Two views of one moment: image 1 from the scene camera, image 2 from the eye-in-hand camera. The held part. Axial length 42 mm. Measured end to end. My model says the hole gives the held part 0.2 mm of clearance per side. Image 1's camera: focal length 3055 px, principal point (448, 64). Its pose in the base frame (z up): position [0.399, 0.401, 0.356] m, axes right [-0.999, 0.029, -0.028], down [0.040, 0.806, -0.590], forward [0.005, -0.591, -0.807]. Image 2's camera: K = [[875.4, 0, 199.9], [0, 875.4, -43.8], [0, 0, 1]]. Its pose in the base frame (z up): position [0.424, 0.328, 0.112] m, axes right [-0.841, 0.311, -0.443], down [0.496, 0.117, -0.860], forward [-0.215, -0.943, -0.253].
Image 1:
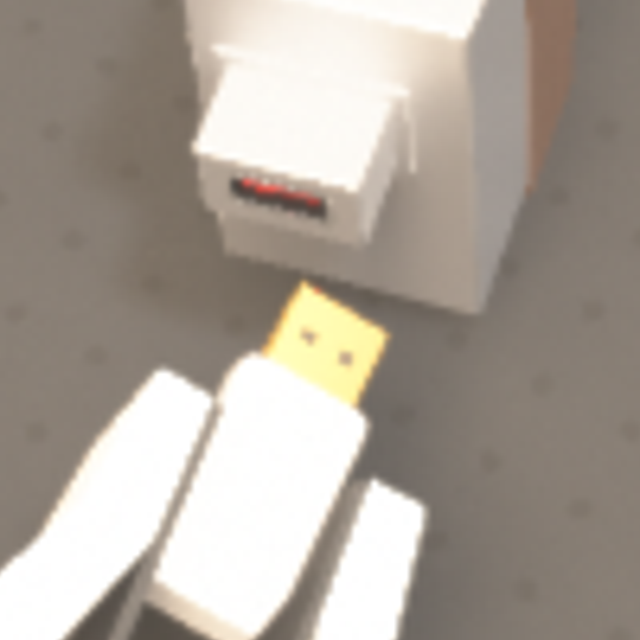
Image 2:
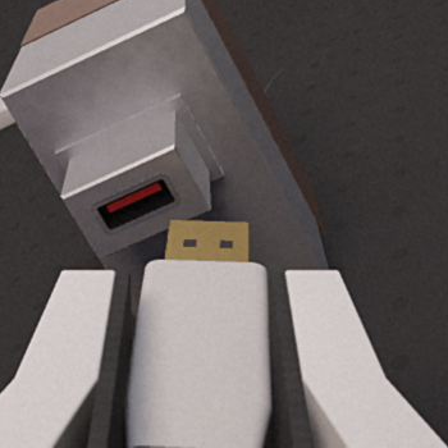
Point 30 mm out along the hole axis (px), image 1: (194, 405)
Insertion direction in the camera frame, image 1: [0.30, -0.78, 0.56]
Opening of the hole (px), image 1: (279, 199)
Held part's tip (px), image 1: (339, 315)
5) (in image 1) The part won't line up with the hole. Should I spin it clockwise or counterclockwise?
Spin it 26° counterclockwise.
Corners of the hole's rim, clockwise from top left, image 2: (96, 208), (162, 177), (176, 201), (109, 231)
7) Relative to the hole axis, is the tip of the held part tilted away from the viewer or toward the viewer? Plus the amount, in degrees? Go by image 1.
1° toward
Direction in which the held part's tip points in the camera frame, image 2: [0.05, -0.31, 0.95]
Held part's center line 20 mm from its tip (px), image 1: (272, 452)
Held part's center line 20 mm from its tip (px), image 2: (203, 326)
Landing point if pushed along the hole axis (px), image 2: (207, 191)
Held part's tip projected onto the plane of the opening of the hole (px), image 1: (370, 235)
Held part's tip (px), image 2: (209, 233)
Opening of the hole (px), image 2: (136, 204)
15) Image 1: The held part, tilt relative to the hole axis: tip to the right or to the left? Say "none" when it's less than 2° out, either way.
Right
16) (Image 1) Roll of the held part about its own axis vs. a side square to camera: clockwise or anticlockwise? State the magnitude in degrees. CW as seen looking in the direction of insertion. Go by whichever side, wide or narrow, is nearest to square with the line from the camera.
Can't tell exactly from this view: probably between 35° clockwise and 4° clockwise. A closer look or another angle would help.
